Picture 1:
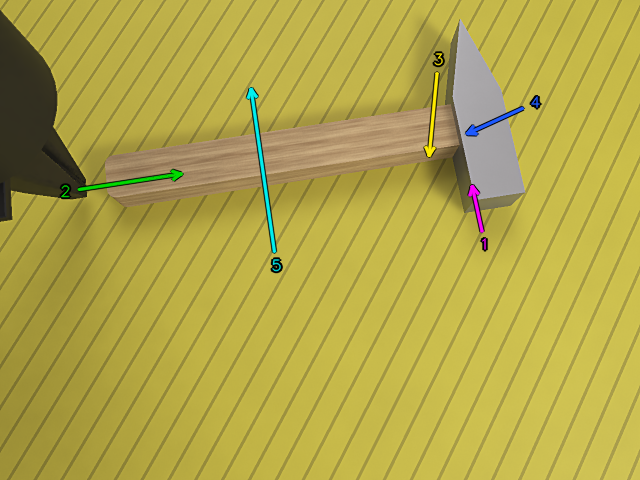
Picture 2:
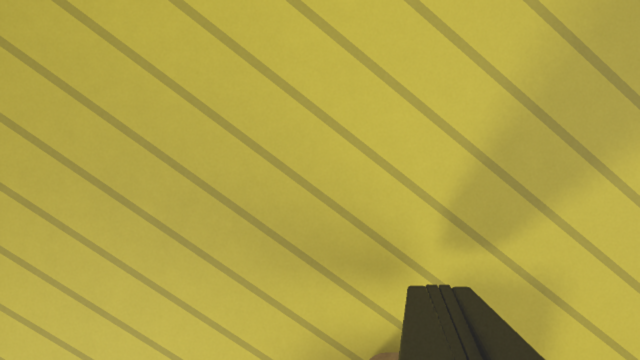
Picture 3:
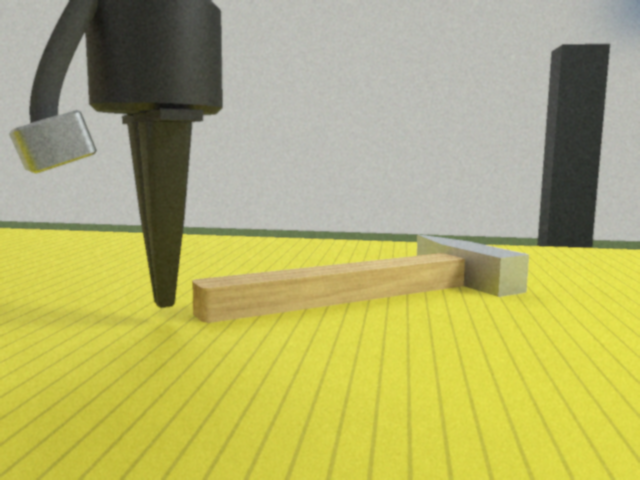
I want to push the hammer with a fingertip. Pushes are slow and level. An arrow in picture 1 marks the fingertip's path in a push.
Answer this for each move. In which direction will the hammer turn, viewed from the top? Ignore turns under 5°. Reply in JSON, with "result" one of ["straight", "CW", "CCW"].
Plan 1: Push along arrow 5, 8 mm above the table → {"result": "CW"}
